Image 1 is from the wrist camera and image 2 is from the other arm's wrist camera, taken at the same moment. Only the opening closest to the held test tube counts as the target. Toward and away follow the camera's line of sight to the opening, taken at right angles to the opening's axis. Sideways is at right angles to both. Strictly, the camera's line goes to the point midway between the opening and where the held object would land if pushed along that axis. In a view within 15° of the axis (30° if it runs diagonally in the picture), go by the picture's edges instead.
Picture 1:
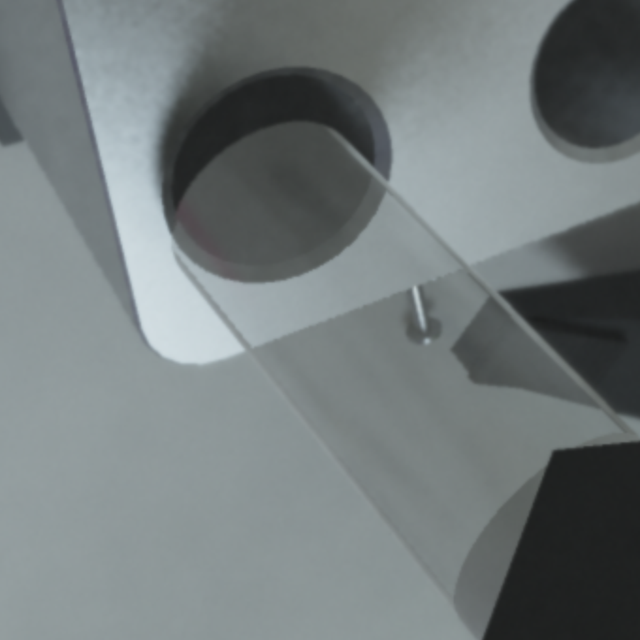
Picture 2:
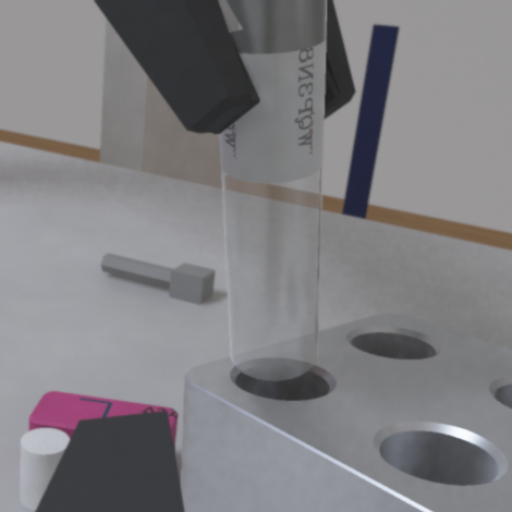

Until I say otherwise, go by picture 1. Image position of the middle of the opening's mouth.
x=282, y=177
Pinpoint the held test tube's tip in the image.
x=262, y=201
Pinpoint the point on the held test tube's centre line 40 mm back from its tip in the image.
x=475, y=440
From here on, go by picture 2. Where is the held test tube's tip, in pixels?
x=273, y=356
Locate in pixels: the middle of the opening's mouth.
x=282, y=377
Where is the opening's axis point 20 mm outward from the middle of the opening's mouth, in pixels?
x=288, y=302
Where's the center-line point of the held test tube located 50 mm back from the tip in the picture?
x=271, y=173
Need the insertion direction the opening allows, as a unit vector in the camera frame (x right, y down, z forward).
[-0.03, 0.95, 0.30]
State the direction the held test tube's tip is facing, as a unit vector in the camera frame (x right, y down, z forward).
[0.08, 0.85, 0.53]
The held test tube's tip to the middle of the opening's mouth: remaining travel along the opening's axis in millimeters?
4 mm
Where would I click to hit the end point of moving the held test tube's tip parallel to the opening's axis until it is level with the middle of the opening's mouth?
x=272, y=372
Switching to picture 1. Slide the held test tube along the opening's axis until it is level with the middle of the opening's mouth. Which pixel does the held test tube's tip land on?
x=249, y=185
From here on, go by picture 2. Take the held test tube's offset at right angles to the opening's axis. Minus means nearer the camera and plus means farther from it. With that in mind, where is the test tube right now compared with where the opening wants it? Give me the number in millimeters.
+3 mm
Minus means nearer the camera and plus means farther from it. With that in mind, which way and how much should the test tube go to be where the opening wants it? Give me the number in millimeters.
-3 mm
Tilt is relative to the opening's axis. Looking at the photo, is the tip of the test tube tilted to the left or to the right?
To the right.
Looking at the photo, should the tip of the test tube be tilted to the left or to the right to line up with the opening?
To the left.
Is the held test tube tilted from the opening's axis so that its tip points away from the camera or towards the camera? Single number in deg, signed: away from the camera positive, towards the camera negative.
15
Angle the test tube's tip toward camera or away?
toward
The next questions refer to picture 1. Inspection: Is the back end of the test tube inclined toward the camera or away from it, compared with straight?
The back end is inclined 16° away from the camera.
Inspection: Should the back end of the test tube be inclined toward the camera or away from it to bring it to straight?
The back end should be inclined 16° toward the camera.
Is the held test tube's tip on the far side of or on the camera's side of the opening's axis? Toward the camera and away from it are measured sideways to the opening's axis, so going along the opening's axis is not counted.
camera's side
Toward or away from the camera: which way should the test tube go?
Away from the camera
